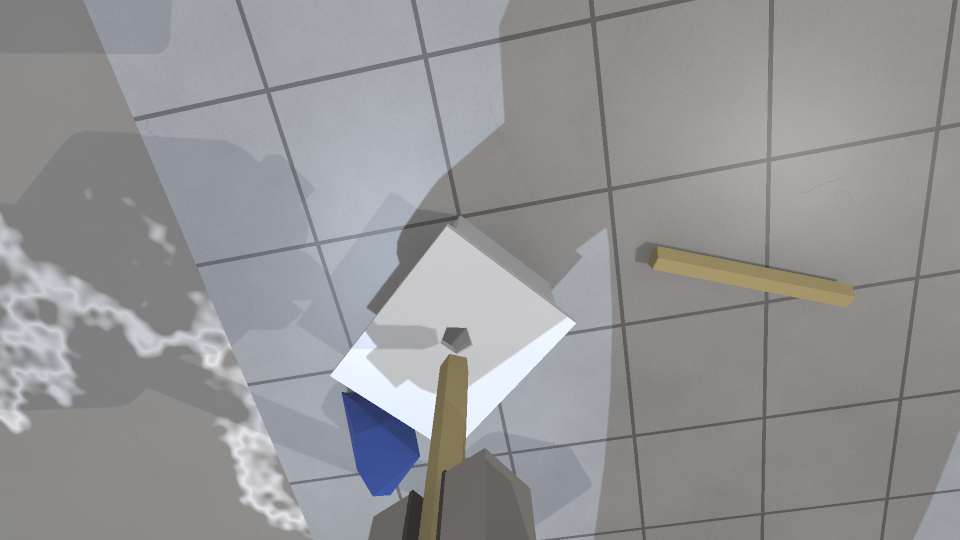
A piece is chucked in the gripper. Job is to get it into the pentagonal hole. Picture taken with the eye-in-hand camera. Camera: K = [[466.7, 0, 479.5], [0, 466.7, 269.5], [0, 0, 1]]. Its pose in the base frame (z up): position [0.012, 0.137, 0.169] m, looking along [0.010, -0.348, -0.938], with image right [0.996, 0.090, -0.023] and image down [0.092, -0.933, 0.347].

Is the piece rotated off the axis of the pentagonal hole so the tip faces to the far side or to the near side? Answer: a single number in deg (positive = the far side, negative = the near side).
-4.7
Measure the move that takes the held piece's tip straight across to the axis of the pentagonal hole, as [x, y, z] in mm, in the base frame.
[-0.7, 0.2, 0.0]
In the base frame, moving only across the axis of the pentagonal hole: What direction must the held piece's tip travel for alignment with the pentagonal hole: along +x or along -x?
-x
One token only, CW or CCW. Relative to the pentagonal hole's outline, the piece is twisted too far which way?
CW
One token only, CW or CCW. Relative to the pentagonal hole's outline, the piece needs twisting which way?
CCW
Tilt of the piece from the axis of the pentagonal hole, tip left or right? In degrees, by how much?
left, 2.0 degrees
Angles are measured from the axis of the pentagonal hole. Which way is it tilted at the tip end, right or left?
left
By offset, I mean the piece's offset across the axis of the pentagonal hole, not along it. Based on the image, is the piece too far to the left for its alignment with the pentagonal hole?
No
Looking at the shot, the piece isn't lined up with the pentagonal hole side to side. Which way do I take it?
Left
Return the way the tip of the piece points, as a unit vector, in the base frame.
[-0.03, 0.08, -1.00]
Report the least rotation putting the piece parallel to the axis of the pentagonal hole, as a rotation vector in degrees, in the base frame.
[-5, -2, 0]
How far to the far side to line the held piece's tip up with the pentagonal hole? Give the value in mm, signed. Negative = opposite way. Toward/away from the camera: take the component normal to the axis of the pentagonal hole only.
0
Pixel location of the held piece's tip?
(455, 365)
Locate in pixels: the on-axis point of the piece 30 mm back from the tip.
(447, 465)
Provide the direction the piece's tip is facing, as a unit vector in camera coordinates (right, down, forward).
[0.00, -0.43, 0.90]
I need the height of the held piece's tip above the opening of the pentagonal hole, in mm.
12 mm
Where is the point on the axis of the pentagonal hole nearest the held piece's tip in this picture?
(452, 364)
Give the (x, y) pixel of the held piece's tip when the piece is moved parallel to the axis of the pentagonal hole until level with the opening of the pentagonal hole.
(458, 340)
